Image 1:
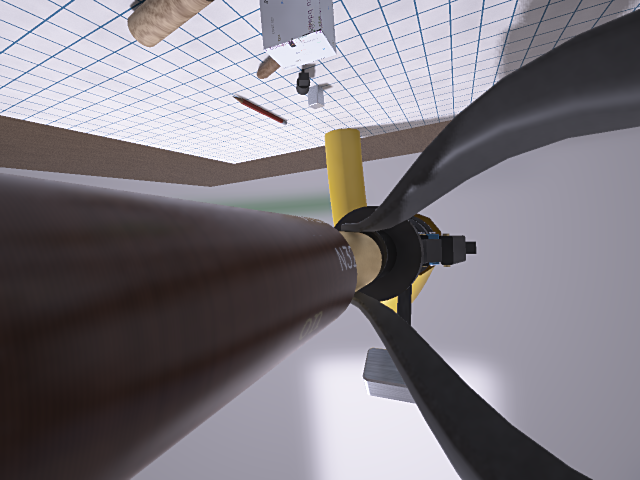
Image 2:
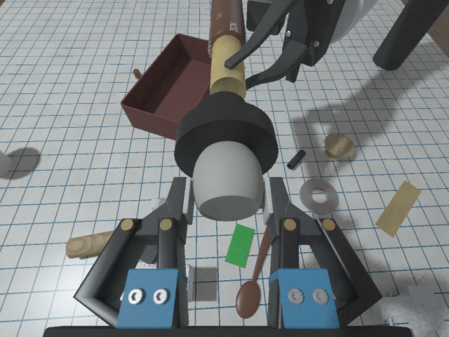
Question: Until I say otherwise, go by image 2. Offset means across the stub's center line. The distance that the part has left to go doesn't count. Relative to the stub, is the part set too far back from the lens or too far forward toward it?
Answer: Too far back from the lens, 1.4 mm.

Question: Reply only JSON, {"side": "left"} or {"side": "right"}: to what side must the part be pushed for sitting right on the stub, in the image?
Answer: {"side": "right"}

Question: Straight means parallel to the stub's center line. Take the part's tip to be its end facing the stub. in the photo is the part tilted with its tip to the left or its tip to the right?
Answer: left

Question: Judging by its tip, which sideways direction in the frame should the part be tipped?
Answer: Right

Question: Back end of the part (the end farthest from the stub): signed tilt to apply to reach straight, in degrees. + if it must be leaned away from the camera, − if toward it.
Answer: 2°

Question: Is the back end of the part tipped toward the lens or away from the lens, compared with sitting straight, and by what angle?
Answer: Toward the lens, 2°
